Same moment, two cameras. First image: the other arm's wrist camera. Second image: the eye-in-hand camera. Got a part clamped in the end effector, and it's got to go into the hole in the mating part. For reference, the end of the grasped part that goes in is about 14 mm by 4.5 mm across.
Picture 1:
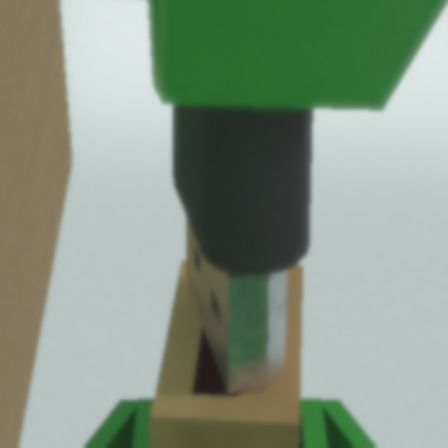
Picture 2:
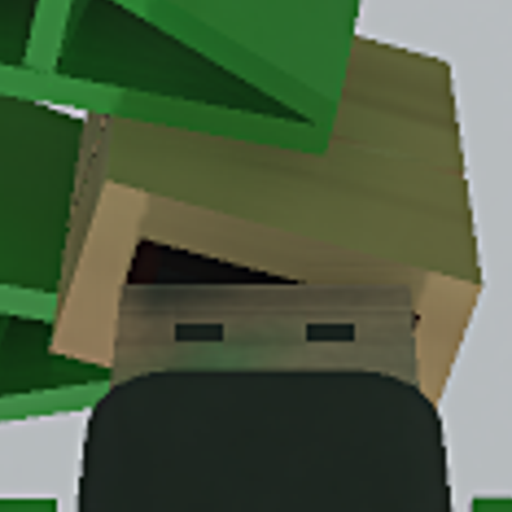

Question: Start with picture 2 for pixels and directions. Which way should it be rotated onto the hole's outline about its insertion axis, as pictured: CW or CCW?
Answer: CW

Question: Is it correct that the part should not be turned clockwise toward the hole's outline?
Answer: No

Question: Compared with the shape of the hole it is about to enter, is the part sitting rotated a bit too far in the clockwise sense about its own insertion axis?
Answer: No
